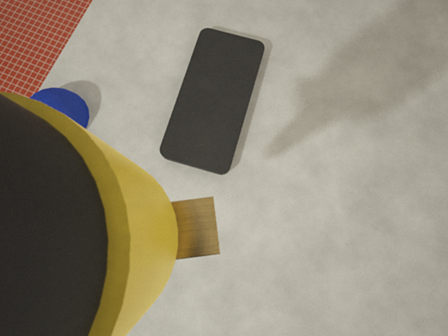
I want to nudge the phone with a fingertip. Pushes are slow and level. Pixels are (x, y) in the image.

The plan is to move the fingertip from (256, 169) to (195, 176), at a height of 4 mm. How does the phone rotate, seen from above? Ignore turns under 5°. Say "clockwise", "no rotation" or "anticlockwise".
clockwise
